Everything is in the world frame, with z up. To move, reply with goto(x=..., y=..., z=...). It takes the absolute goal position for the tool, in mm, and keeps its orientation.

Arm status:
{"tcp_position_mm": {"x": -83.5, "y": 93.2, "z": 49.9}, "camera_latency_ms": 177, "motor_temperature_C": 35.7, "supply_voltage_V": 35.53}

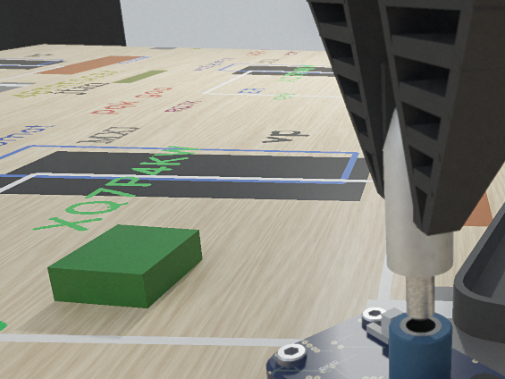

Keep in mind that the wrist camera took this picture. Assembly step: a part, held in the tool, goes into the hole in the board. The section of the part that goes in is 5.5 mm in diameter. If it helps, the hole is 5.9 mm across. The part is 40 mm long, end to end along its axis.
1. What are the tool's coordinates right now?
{"x": -83.5, "y": 93.2, "z": 49.9}
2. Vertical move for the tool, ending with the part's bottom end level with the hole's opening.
goto(x=-83.5, y=93.2, z=47.3)
